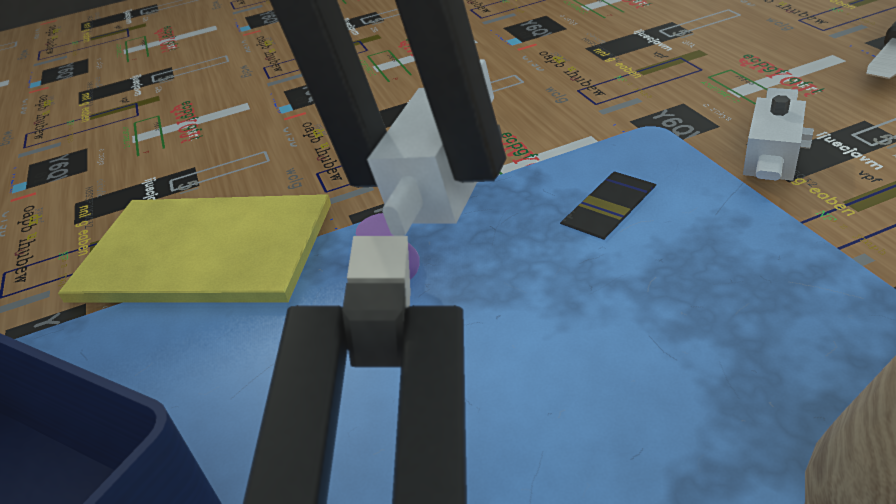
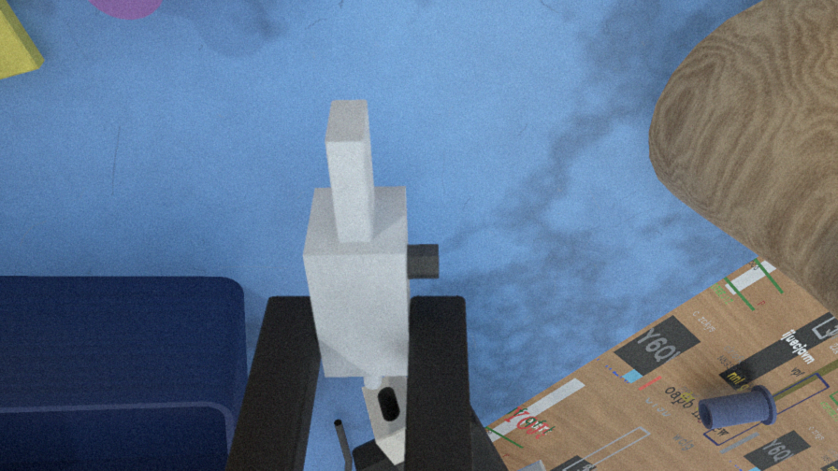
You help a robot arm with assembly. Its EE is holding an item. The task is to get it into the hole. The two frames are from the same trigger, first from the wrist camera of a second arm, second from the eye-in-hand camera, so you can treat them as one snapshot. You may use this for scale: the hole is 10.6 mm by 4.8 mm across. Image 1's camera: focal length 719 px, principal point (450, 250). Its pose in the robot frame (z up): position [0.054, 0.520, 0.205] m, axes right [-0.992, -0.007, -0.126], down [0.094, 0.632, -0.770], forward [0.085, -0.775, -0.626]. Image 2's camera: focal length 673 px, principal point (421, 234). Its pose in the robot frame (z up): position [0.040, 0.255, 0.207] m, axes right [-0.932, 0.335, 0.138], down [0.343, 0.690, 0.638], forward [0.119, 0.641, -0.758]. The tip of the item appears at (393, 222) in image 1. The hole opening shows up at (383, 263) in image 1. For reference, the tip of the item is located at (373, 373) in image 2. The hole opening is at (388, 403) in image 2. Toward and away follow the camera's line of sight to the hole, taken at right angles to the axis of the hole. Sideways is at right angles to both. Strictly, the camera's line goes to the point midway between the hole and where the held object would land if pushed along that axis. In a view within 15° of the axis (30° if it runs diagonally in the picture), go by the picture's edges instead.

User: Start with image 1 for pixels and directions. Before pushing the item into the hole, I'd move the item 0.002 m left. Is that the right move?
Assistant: Not yet. Tilt the item's rear end 18 deg left and 3 deg to the far side, pivoting on its leading end. Turn it 15 deg counterclockwise, as seen from its rear end. Then make that move, and guide it straight in.
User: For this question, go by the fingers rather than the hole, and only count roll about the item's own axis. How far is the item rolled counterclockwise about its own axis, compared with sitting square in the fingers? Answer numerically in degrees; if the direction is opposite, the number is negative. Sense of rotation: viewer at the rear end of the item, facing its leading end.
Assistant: 1
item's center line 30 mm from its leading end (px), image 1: (435, 154)
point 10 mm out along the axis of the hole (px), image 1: (386, 235)
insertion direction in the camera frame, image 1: [0.00, 0.67, -0.74]
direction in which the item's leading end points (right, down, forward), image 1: [-0.32, 0.64, -0.69]
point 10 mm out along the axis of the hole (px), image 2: (374, 384)
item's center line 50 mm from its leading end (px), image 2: (356, 216)
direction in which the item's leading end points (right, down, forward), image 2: [0.02, 0.75, 0.66]
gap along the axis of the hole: 0.015 m
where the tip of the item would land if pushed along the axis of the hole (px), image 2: (394, 401)
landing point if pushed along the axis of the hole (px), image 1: (390, 263)
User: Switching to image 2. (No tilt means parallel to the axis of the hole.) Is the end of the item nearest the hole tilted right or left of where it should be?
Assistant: left
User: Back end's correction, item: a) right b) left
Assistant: b
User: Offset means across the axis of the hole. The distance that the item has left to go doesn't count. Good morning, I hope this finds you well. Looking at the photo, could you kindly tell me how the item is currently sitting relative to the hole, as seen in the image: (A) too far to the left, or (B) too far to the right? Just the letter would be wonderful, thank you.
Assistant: B
